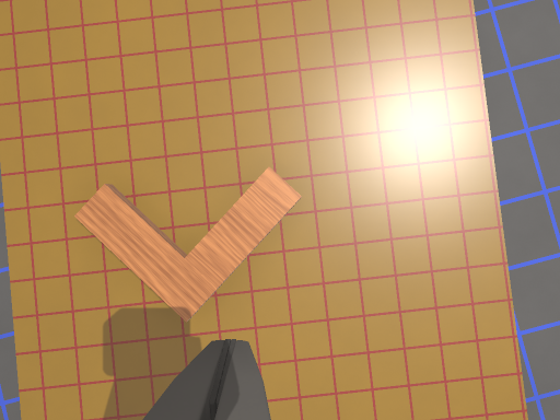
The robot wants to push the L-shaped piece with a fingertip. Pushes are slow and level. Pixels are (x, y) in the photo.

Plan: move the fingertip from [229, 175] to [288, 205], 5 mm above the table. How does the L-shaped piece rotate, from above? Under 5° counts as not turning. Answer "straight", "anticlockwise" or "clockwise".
clockwise
